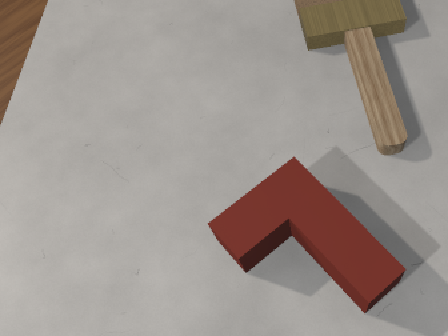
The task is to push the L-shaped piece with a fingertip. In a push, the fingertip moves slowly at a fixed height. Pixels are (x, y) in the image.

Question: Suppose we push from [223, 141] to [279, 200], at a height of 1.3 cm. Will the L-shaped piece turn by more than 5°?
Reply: No
